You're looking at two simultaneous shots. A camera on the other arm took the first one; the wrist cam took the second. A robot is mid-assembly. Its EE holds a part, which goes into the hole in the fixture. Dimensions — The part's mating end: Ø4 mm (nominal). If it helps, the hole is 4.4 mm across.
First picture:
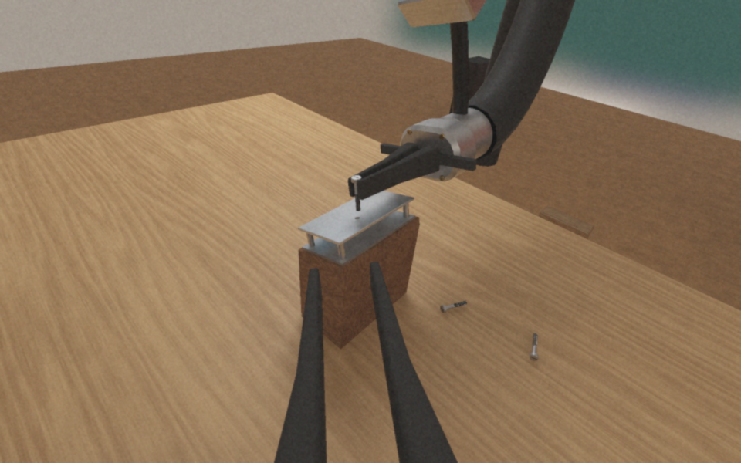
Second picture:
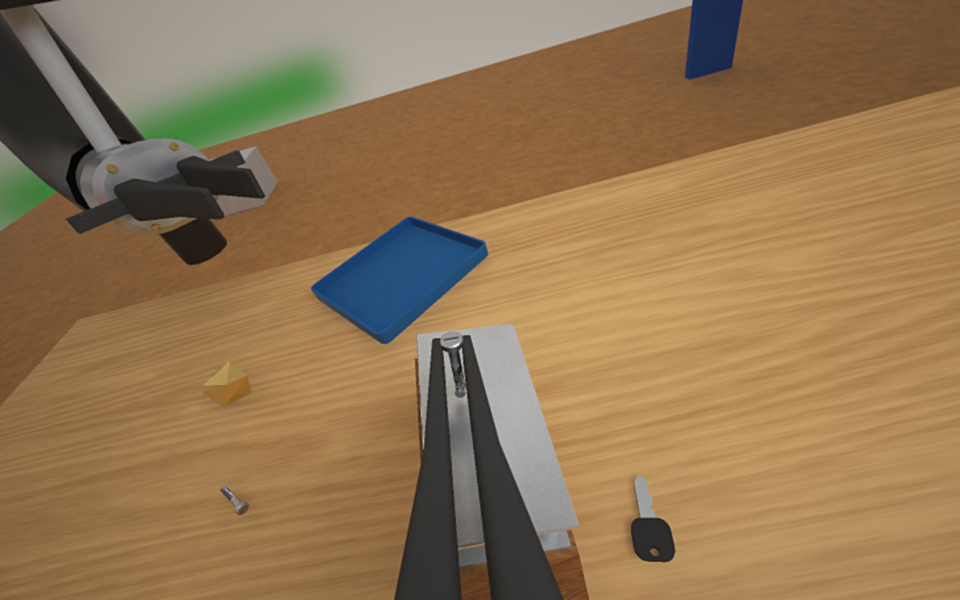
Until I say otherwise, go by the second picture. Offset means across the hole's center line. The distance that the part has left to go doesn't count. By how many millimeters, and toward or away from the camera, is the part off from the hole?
2.0 mm toward the camera.
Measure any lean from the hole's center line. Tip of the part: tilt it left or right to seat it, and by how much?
Left by 5.3°
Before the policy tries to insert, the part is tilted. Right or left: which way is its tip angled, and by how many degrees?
Right, 5.3 degrees
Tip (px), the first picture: (358, 210)
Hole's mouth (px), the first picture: (357, 218)
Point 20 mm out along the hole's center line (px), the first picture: (354, 193)
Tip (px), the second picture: (460, 388)
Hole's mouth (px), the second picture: (460, 393)
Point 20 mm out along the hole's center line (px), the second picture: (458, 359)
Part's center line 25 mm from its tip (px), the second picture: (451, 343)
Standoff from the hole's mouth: 5.7 mm
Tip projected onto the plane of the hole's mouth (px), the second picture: (461, 397)
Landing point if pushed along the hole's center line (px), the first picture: (359, 216)
